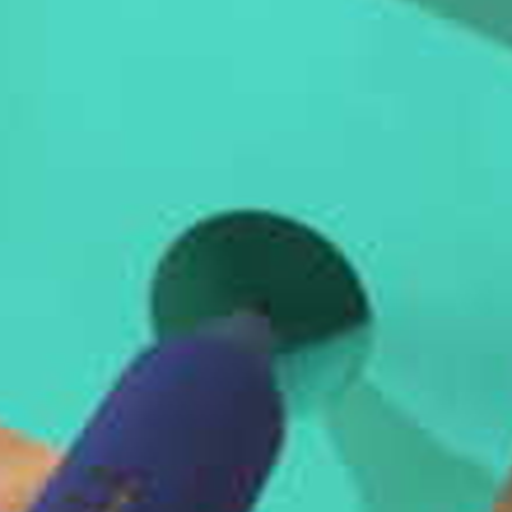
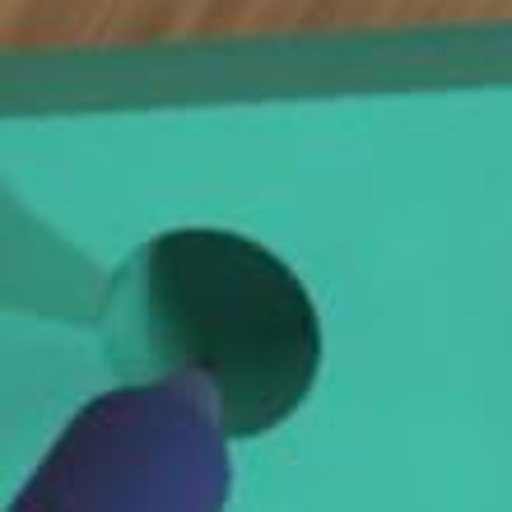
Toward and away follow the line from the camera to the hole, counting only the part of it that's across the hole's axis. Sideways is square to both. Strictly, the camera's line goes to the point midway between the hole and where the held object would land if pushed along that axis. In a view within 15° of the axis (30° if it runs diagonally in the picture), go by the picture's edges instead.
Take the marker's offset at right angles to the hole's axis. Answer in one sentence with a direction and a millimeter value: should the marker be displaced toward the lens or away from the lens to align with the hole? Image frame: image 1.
It should be displaced 2.2 mm away from the lens.
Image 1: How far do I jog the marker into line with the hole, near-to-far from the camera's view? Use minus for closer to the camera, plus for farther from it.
+2.2 mm
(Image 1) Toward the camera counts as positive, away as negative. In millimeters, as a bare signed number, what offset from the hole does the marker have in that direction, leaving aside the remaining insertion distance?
2.2
